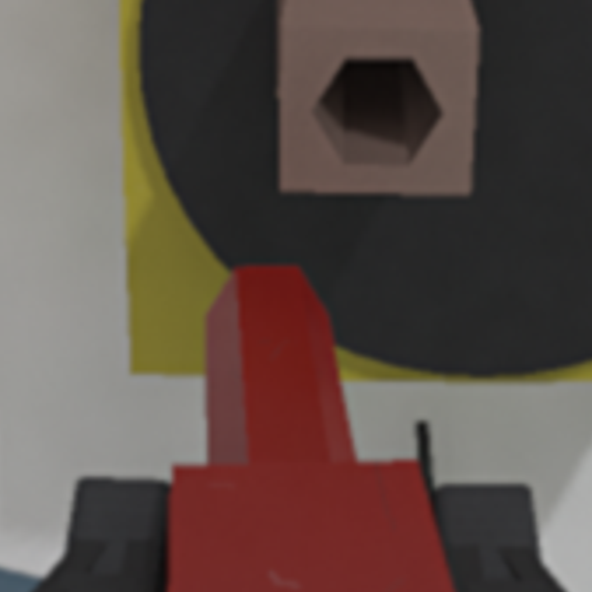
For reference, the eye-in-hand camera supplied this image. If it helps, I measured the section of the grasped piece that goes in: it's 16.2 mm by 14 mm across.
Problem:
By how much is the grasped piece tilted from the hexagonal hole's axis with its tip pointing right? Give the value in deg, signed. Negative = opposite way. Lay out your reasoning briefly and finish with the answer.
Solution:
Tip at [266, 315]
50 mm back along its center line: [289, 523]
If it were straight, that would be at [243, 547]
The difference has a component of 45.5 px right
At about 9.99 px/mm, that's 45.5 / 9.99 = 4.6 mm
Its rear end leans asin(4.6 / 50) = 5° that way, so its tip points left
Answer: -5
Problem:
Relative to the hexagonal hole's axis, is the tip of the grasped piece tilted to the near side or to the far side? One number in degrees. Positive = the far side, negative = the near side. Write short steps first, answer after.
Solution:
Tip at [266, 315]
50 mm back along its center line: [289, 523]
If it were straight, that would be at [243, 547]
The difference has a component of 24.4 px to the near side
At about 7.79 px/mm, that's 24.4 / 7.79 = 3.1 mm
Its rear end leans asin(3.1 / 50) = 4° that way, so its tip points to the far side
Answer: 4
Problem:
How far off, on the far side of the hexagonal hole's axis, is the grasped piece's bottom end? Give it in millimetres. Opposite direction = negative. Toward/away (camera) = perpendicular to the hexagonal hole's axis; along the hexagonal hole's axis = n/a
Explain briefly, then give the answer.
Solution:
Tip at [266, 315], hexagonal hole at [377, 112]
Gap along the axis ≈ 1.0 mm
Pushed straight in, it lands at [266, 312]
Its miss has a component of 204.3 px to the far side
Scale that way ≈ 7.11 px/mm
Offset = 204.3 / 7.11 = 28.7 mm
Answer: 28.7
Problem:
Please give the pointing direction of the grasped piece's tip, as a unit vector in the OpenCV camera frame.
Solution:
[-0.10, -0.20, 0.98]
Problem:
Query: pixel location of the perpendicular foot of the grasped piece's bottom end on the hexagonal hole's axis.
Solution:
[378, 115]
